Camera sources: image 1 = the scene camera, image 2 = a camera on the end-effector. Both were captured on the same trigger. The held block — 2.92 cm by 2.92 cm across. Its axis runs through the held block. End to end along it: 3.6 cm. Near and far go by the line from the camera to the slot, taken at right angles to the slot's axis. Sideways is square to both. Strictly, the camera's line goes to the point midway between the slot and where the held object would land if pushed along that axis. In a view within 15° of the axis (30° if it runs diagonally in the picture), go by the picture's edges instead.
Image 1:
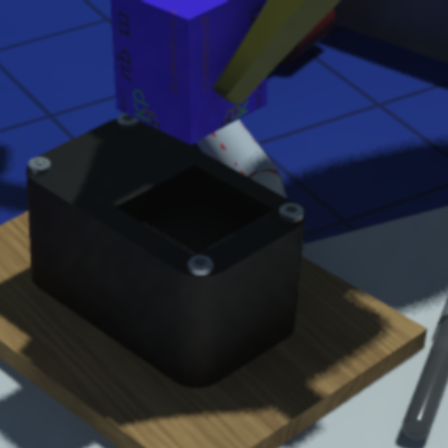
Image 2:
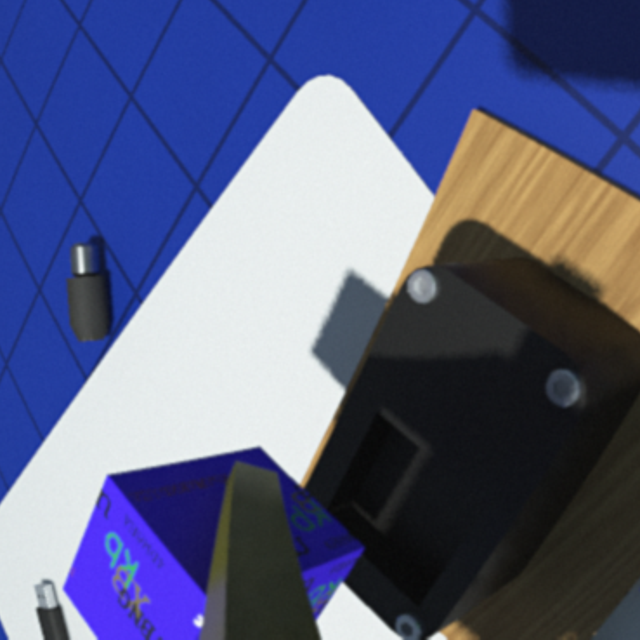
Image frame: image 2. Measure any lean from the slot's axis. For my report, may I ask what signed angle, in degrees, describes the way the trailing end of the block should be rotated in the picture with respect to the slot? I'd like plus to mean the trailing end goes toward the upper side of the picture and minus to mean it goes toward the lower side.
-2°

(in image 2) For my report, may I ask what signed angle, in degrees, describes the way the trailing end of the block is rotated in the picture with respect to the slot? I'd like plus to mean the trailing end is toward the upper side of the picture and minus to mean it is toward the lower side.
+2°

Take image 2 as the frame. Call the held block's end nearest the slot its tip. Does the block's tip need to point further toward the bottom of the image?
No

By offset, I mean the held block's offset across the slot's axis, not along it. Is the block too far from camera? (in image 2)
Yes

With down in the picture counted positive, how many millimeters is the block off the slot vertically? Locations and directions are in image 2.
-2 mm

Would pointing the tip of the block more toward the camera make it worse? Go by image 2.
No

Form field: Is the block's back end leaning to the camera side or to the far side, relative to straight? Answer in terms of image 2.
The back end leans 3° to the camera side.

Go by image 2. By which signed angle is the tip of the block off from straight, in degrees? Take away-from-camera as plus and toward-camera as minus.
+3°
